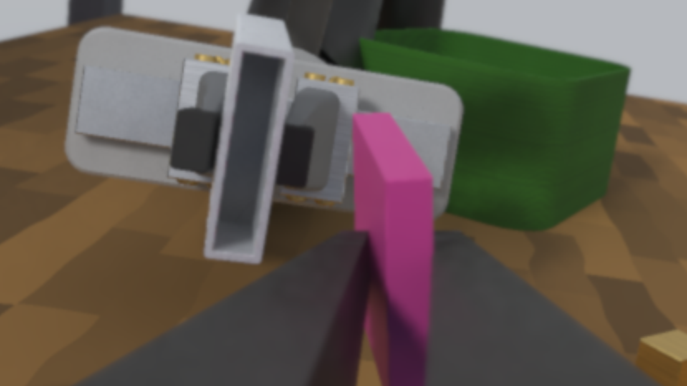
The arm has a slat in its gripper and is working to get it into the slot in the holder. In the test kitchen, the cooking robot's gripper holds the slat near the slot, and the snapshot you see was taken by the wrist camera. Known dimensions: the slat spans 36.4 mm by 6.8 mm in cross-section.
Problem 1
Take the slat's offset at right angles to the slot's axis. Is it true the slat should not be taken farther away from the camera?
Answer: Yes
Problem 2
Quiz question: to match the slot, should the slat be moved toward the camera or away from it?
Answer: Toward it
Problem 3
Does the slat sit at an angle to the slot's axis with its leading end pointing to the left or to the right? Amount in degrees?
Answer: 0°
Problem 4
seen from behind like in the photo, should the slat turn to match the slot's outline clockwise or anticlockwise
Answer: clockwise
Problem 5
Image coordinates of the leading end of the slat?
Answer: (372, 208)
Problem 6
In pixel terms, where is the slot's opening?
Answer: (248, 156)
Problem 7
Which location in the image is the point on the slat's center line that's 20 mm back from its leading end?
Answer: (387, 244)
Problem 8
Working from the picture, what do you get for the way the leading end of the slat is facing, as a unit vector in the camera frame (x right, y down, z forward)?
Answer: [-0.21, -0.28, 0.94]
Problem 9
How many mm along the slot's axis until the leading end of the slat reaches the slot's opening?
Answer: Can't tell exactly when looking along the axis: roughly 0 to 16 mm. A look from the side would help.
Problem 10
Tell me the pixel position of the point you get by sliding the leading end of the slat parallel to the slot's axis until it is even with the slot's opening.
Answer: (372, 208)
